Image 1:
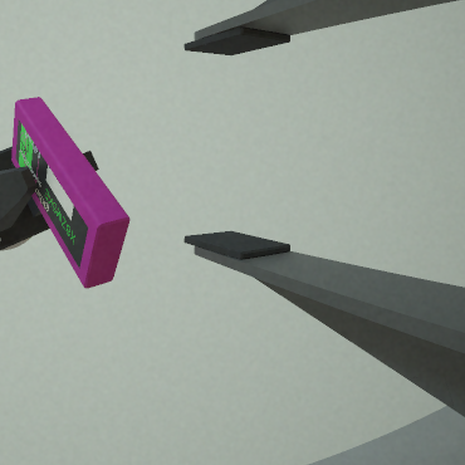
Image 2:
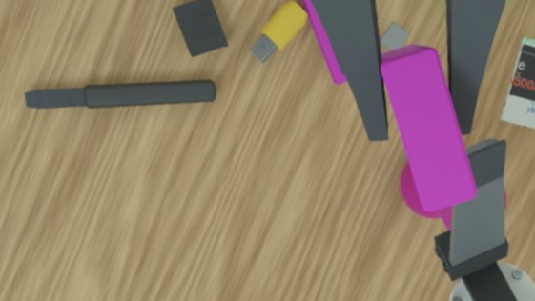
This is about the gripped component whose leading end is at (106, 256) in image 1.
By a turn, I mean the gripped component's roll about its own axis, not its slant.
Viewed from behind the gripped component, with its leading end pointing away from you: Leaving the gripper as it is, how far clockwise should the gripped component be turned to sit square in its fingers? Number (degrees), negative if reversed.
+12.8
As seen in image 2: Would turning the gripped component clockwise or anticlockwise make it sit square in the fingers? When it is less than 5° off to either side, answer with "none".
clockwise
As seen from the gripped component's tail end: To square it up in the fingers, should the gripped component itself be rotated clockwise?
yes
